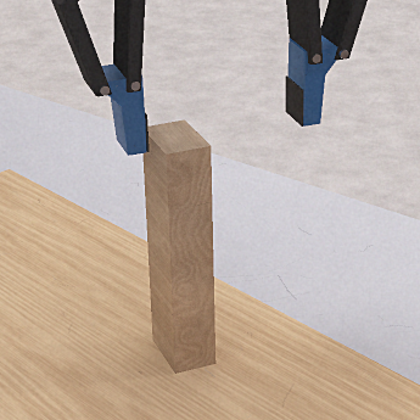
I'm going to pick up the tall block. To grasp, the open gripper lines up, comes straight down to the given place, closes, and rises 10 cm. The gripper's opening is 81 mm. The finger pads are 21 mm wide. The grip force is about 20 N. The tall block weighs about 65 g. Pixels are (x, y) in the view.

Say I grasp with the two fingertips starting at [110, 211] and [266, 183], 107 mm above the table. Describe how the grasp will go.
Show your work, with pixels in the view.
Way in: clear.
The fingers overlap it by 22 mm from their tips.
Width at the pads: 23 mm
Once gripped, the pads press on it head-on.
Weight: about 65 g
Center of mass: [179, 249], 17 mm horizontally from the middle of where it's gripped
The pads can hold that.
Answer: It's held firmly, and lifts cleanly.
